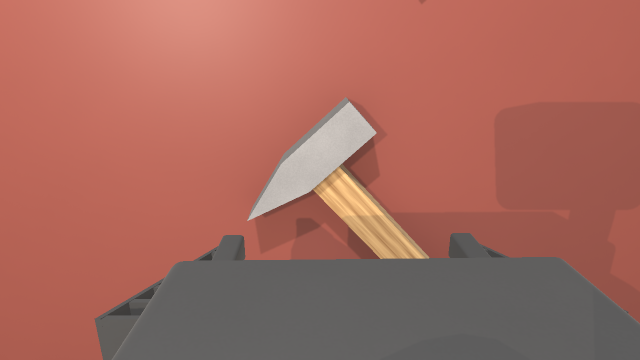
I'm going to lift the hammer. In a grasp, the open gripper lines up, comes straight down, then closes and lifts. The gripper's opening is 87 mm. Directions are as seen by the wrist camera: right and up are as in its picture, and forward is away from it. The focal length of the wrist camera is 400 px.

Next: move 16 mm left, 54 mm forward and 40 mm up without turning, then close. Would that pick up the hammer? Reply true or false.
true

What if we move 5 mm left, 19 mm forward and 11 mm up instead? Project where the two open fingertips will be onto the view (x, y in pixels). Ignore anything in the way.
(241, 217) and (425, 215)

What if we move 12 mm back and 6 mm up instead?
(239, 236) and (458, 234)
